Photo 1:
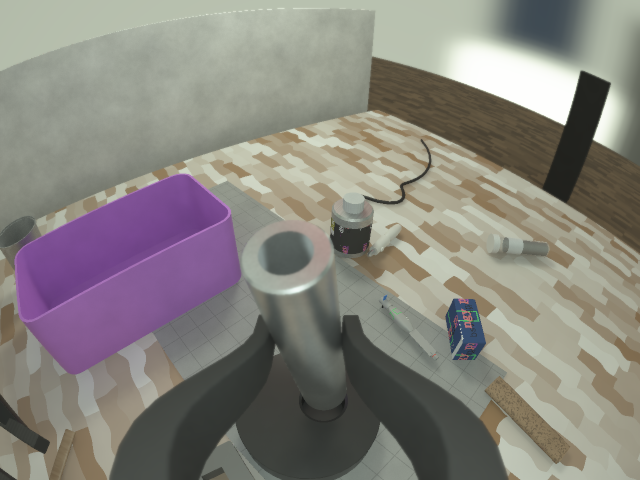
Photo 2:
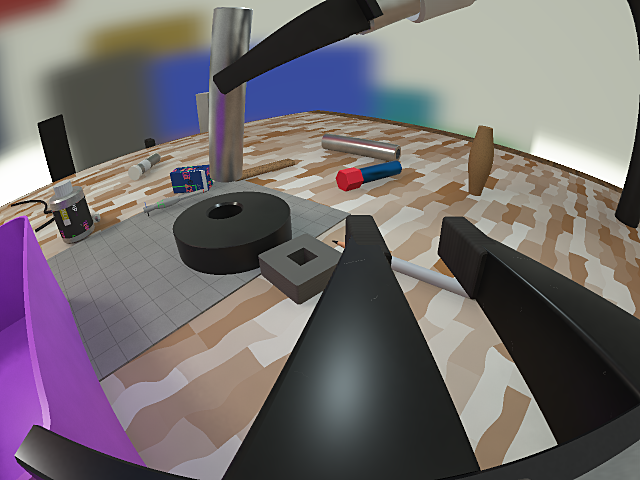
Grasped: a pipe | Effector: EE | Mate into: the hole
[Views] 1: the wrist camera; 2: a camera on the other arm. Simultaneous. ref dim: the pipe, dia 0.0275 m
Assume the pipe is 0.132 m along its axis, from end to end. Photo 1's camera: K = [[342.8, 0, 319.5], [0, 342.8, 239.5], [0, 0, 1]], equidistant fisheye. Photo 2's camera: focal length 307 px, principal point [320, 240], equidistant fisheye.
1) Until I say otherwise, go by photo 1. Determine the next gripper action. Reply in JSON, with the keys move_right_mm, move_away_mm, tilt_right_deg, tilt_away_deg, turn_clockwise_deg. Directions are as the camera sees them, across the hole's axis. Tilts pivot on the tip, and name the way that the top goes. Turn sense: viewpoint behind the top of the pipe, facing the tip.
{"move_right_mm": 0.1, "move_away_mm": 6.3, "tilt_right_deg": 6, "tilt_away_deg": 9, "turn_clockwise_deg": 0}
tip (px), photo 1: [324, 389]
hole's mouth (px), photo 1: [323, 400]
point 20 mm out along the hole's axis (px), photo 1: [324, 388]
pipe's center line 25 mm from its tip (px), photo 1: [320, 376]
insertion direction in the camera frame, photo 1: [-0.03, 0.77, 0.64]
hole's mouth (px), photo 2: [224, 210]
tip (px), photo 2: [226, 174]
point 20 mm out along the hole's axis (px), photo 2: [221, 188]
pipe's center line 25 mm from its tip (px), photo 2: [226, 146]
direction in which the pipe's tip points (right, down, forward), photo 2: [-0.14, 0.79, 0.60]
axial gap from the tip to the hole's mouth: 32.3 mm
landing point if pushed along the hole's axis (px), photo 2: [231, 209]
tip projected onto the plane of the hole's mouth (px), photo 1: [322, 408]
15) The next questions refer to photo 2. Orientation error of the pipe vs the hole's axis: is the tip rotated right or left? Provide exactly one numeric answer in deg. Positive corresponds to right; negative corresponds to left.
-6.6
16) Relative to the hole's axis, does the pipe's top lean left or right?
right
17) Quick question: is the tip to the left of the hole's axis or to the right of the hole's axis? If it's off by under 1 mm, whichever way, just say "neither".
right
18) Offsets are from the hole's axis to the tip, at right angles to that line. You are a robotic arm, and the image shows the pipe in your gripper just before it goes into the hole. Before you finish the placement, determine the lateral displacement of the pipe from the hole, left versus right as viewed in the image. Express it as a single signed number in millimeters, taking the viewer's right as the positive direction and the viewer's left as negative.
+6.0 mm
